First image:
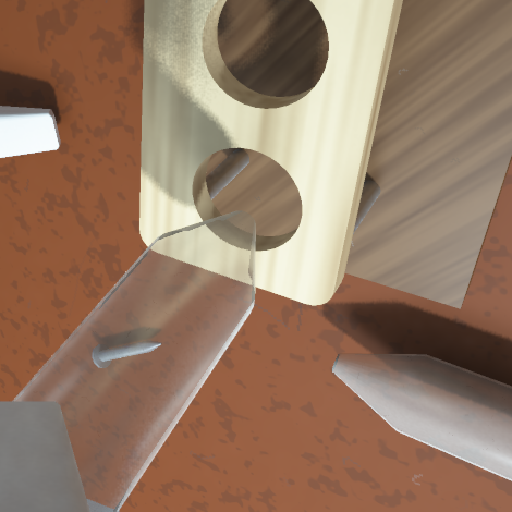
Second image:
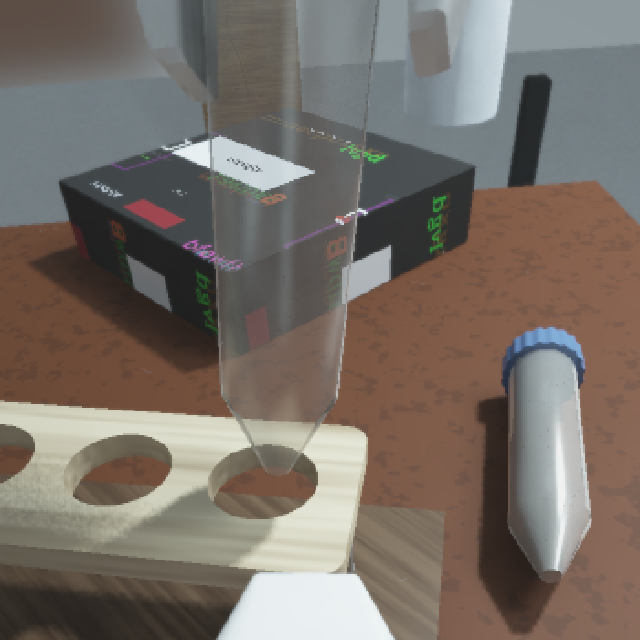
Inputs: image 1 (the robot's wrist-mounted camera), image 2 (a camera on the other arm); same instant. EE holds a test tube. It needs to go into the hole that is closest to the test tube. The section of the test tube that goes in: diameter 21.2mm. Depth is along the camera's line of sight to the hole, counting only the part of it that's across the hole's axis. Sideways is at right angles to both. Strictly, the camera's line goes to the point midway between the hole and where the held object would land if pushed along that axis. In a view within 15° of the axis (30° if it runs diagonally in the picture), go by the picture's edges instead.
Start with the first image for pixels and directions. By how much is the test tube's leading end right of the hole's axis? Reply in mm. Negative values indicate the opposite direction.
2.5
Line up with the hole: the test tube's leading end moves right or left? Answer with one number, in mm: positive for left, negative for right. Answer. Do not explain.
2.5
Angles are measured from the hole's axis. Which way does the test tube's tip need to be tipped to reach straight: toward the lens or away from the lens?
Away from the lens, by 5°.
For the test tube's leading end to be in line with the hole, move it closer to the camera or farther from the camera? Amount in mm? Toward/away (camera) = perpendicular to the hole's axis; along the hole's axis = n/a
Closer, 2.1 mm
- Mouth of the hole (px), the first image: (244, 200)
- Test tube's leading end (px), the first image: (242, 221)
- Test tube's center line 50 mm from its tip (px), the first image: (106, 398)
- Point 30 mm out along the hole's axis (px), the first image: (171, 277)
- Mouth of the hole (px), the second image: (263, 480)
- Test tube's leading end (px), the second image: (277, 467)
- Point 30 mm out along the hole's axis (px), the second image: (245, 349)
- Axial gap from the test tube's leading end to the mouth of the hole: 2.8 mm
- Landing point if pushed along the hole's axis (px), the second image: (278, 477)
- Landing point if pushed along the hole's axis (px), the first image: (248, 215)
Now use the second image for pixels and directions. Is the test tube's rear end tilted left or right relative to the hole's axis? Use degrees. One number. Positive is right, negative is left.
6
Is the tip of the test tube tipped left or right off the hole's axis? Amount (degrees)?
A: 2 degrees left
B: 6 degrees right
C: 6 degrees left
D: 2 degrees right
C
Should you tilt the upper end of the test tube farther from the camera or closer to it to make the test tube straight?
farther
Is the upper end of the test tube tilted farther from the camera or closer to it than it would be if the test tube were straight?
closer
